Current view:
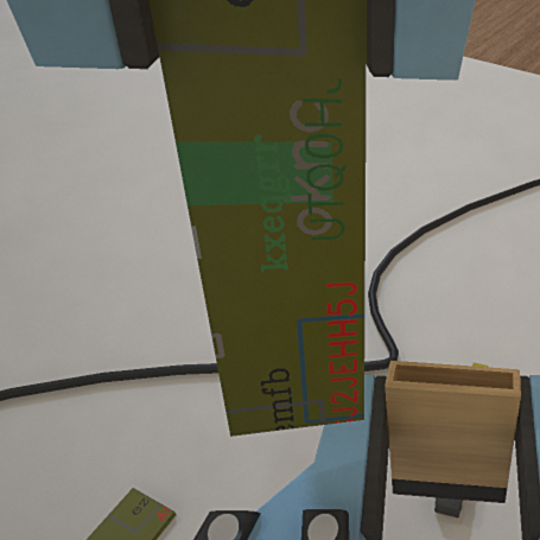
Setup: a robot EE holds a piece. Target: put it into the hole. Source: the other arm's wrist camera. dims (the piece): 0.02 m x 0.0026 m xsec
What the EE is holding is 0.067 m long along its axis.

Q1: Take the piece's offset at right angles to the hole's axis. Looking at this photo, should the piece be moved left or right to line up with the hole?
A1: It should be moved right.
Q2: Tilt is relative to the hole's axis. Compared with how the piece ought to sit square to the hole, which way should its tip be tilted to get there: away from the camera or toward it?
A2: Away from the camera
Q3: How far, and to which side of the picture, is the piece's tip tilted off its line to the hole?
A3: 4° to the left
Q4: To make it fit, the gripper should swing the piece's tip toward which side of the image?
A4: Right
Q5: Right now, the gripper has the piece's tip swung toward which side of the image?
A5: Left
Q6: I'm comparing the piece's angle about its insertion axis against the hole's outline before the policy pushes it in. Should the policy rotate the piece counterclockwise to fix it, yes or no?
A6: No.
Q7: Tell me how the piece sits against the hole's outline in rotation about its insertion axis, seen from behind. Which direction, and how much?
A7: Counterclockwise, 18 degrees
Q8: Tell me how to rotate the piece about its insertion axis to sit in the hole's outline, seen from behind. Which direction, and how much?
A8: Clockwise, 18 degrees
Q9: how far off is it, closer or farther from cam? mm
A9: closer, 7.3 mm
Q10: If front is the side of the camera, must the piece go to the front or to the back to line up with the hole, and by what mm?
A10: To the back, 7.3 mm.
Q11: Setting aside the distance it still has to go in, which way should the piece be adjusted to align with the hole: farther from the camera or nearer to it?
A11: Farther
